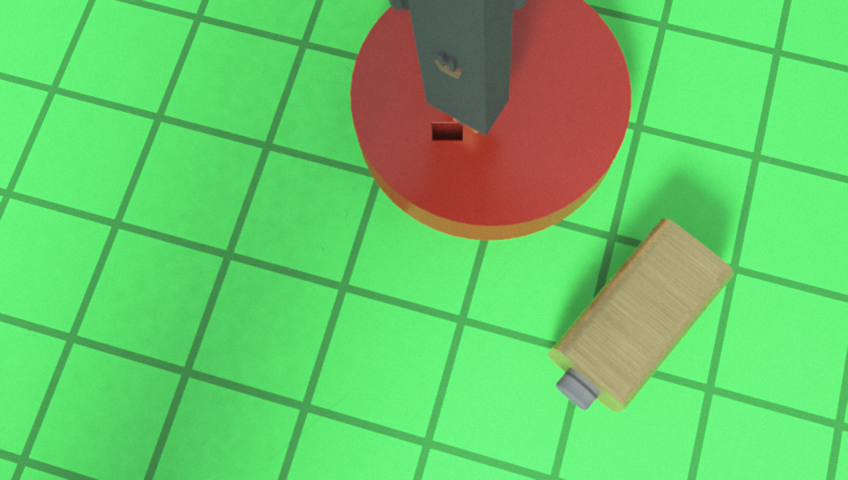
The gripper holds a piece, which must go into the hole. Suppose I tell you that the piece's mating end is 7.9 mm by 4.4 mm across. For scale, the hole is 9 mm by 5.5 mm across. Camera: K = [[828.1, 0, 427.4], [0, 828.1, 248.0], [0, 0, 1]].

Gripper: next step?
Swing the piece's tail end 3° right, pivoting on its lower end. Turn it 32° counterclockwise, as seen from its tail end. Shift the piece 6.2 mm left and 3.1 mm to the near side. Then slide it straight in.

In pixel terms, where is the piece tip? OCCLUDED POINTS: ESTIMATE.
[468, 121]

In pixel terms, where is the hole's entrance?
[447, 131]

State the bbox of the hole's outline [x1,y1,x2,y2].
[431, 122, 463, 140]

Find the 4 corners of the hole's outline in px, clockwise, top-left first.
[431, 122], [462, 122], [463, 140], [431, 140]

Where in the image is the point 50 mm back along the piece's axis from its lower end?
[463, 35]

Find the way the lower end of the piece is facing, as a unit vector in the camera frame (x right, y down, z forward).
[0.08, 0.25, 0.97]

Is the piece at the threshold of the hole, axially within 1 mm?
yes

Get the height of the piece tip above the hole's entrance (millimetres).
0.3 mm

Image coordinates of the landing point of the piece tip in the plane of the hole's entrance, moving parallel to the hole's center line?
[468, 121]

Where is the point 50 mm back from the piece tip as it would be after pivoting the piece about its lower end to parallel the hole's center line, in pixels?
[472, 33]
